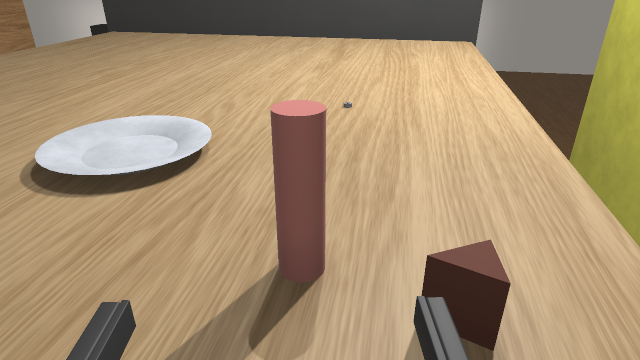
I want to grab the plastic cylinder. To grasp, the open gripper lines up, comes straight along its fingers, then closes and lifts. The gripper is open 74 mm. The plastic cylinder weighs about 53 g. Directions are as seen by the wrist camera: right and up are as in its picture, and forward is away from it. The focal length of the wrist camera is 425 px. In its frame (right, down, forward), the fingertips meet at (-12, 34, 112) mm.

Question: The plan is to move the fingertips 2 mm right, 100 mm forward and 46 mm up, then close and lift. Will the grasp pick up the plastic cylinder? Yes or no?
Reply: No

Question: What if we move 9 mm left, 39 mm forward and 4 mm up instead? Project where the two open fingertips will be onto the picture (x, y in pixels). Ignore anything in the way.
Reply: (158, 267) and (366, 264)

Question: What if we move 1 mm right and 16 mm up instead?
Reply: (138, 252) and (419, 249)

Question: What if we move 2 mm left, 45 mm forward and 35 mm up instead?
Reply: (183, 178) and (383, 176)

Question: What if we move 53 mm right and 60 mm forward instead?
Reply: (331, 265) and (512, 263)

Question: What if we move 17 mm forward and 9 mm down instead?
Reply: (158, 324) and (402, 320)

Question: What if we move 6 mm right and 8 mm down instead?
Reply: (154, 344) and (435, 339)
